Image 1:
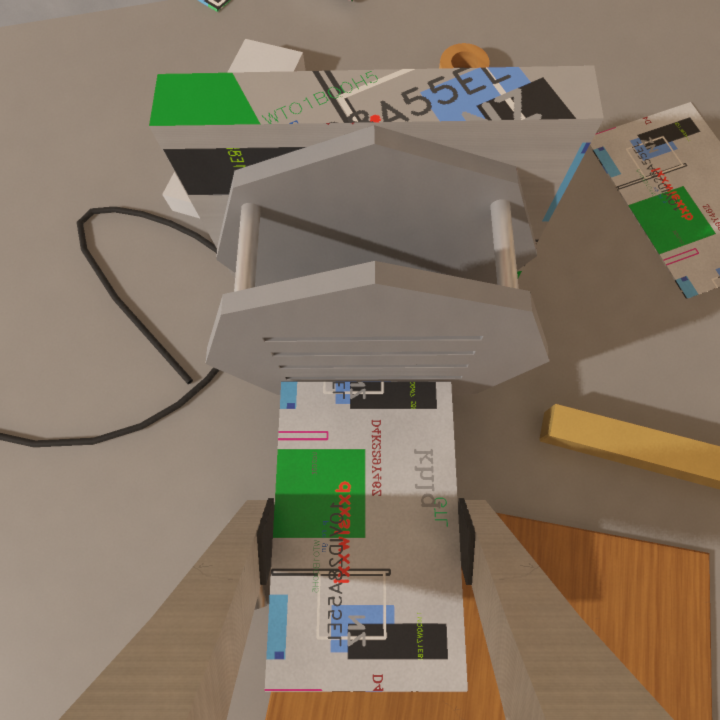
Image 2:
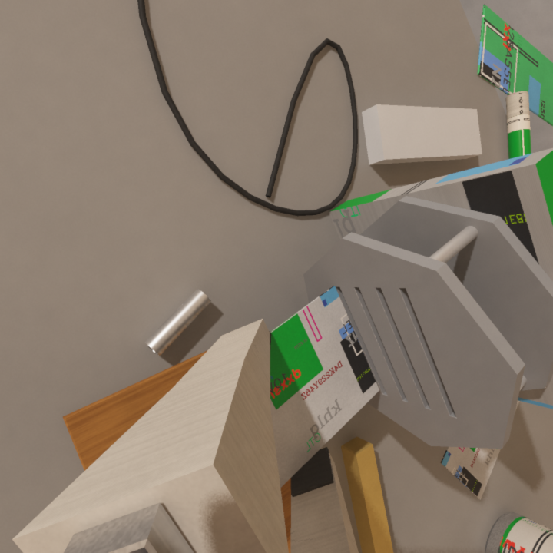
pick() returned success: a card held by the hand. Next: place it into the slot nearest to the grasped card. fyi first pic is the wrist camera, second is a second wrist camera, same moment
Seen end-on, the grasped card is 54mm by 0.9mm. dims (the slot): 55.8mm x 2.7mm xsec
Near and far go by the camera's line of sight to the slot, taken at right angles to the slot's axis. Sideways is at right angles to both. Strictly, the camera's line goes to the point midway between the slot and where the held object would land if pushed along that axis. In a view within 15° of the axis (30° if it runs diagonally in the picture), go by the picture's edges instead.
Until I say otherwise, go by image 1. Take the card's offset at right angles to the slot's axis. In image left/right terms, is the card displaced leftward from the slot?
Yes
